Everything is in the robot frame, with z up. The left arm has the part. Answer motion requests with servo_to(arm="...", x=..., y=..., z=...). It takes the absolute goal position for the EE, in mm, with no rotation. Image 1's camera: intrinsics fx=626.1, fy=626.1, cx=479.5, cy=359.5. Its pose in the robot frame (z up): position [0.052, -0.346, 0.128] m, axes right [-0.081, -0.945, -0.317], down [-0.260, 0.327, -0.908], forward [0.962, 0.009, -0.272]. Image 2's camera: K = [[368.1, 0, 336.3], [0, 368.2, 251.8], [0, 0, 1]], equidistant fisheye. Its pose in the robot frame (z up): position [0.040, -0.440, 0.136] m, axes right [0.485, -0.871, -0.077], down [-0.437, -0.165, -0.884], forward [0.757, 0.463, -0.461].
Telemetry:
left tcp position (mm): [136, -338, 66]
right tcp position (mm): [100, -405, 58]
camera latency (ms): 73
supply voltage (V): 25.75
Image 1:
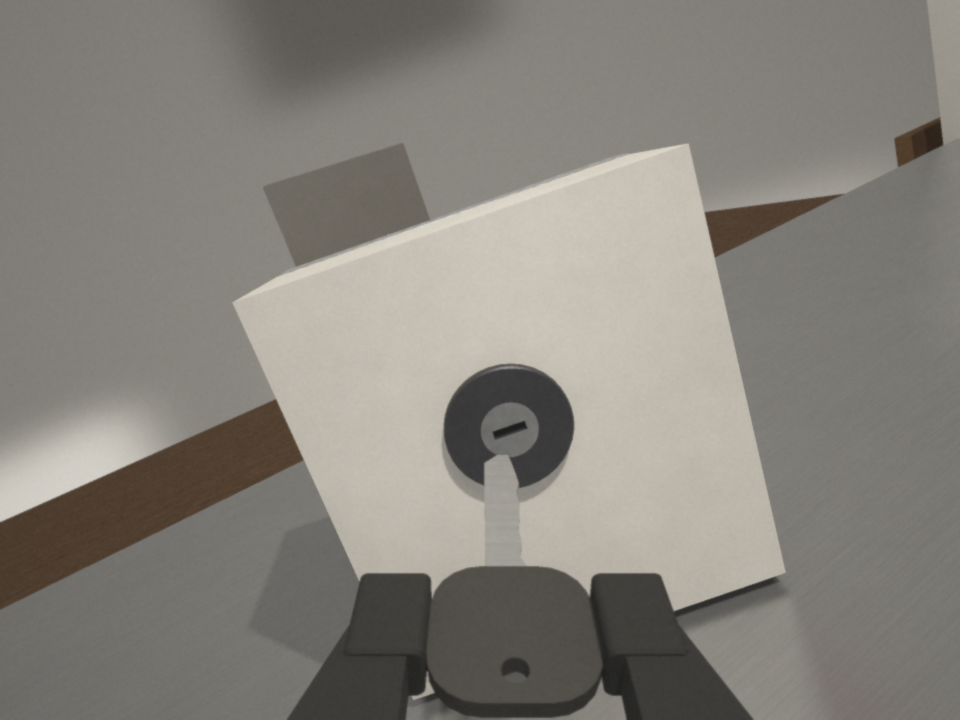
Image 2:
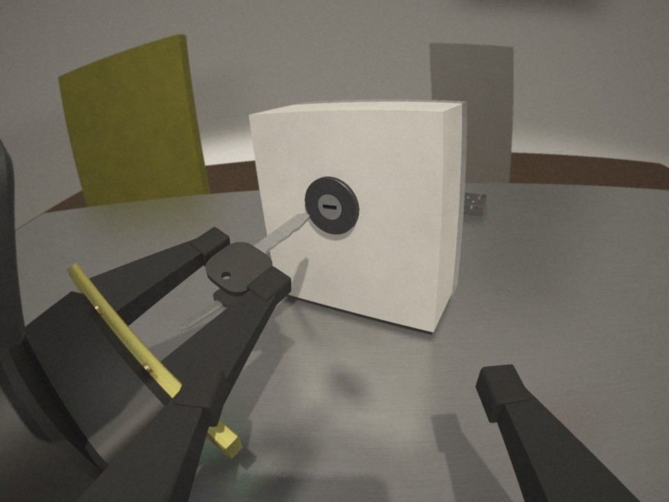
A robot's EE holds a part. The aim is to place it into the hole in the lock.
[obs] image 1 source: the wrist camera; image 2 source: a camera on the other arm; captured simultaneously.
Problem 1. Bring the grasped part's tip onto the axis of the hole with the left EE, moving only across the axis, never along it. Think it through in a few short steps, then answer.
Now at [136, -338, 66]
Move by [0, -4, -1]
x: 136 + 0 = 136
y: -338 - 4 = -342
z: 66 - 1 = 65
Answer: servo_to(arm="left", x=136, y=-342, z=65)
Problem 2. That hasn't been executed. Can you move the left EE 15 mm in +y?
servo_to(arm="left", x=136, y=-323, z=66)
